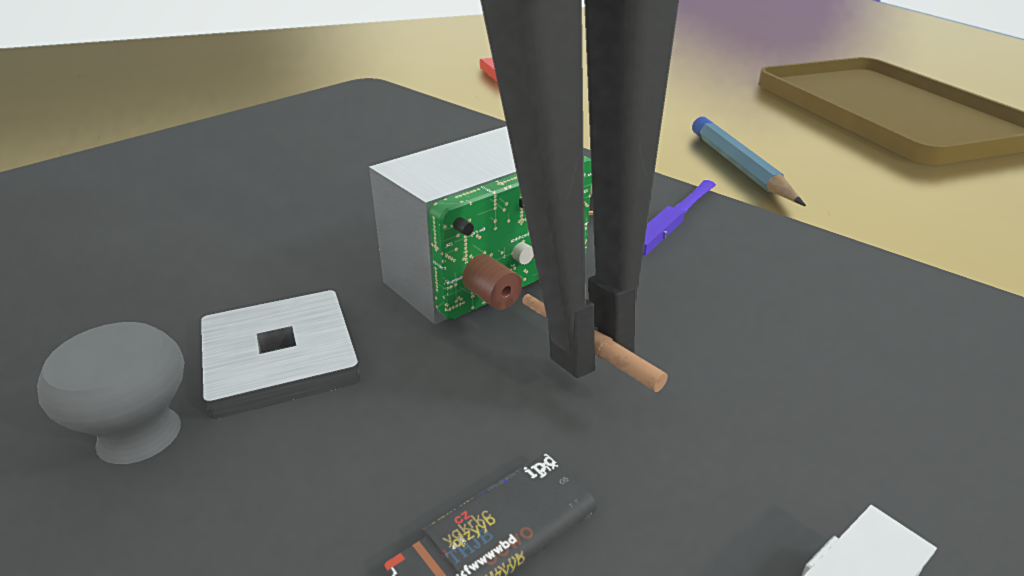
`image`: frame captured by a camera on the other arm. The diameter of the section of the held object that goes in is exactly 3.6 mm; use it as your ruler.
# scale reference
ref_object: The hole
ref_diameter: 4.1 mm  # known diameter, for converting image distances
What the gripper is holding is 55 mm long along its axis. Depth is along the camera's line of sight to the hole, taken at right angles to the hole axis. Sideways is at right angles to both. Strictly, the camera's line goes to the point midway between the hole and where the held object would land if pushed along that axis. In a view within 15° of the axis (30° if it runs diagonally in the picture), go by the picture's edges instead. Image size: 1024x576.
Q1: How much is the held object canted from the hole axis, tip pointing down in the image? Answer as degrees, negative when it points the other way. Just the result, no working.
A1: 2
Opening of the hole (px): [506, 291]
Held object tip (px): [526, 298]
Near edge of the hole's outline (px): [503, 289]
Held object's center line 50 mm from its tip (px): [645, 373]
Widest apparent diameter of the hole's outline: 12 px
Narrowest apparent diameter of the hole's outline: 8 px
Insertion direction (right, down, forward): [-0.64, -0.43, 0.64]
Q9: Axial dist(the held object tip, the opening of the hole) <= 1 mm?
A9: No
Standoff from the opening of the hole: 7.5 mm
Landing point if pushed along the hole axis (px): [511, 289]
